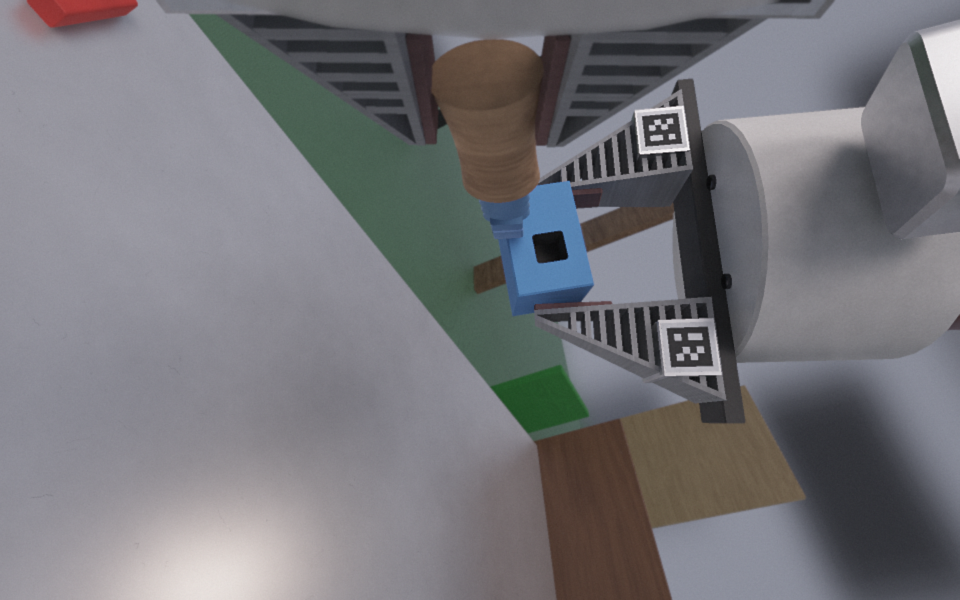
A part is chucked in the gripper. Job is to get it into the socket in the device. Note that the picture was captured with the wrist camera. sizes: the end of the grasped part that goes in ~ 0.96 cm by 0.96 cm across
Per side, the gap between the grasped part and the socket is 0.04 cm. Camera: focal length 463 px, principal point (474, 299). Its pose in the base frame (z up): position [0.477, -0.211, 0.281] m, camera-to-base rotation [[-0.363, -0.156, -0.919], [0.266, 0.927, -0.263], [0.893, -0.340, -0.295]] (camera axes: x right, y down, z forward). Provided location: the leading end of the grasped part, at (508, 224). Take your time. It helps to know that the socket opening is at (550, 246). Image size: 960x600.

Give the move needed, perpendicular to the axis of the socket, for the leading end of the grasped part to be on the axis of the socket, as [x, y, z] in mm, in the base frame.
[-3.9, 10.8, 10.2]
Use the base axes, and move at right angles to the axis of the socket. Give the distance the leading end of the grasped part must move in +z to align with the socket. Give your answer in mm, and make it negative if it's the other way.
10.2
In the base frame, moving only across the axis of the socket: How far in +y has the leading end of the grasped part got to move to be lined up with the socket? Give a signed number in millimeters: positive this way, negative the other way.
10.8
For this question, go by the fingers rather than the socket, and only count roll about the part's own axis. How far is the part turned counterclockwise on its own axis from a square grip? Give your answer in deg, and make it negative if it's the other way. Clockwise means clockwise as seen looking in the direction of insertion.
2.4
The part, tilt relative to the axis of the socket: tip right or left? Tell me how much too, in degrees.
right, 4.7°
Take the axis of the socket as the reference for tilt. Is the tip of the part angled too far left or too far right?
Too far right
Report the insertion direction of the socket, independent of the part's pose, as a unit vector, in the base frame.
[-0.93, 0.00, -0.36]
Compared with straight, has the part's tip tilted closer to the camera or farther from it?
Farther from the camera.
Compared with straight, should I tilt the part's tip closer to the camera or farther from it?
Closer to the camera.
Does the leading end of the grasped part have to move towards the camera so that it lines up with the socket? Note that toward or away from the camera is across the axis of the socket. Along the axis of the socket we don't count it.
yes
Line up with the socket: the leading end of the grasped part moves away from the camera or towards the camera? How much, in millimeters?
towards, 4.0 mm
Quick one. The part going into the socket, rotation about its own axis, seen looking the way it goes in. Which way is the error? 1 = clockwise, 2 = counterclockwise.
1
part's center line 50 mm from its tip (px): (496, 148)
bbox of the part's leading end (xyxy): [494, 210, 522, 238]
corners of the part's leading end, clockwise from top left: (494, 212), (521, 210), (522, 237), (494, 238)
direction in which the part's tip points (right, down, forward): [0.12, 0.18, 0.98]
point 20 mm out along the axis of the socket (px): (559, 220)
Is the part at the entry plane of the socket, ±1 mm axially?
yes
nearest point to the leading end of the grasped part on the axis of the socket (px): (550, 245)
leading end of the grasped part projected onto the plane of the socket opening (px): (508, 226)
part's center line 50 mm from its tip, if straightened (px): (520, 129)
